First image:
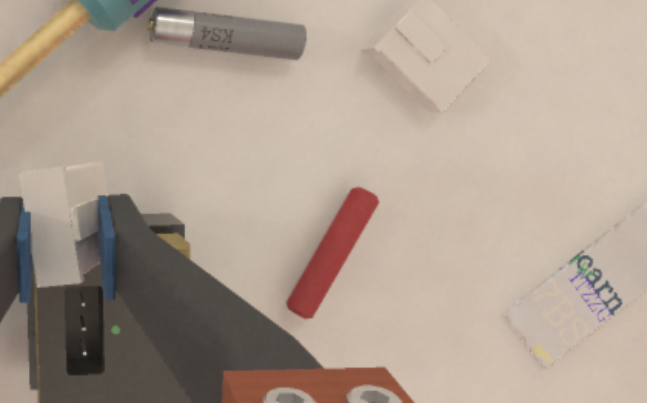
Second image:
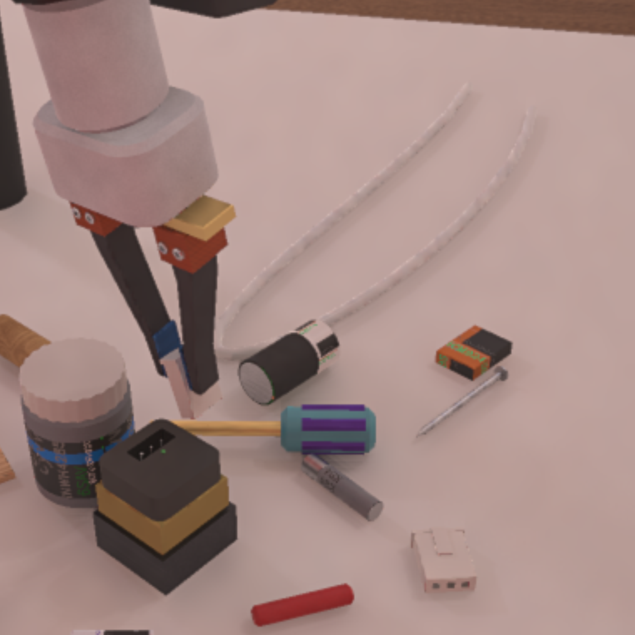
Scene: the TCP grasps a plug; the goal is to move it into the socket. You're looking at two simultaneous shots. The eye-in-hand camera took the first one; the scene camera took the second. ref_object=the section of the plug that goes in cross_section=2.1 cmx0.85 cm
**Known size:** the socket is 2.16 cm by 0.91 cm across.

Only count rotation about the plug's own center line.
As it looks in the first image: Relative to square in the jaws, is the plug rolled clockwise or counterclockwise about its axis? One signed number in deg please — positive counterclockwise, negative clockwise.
8
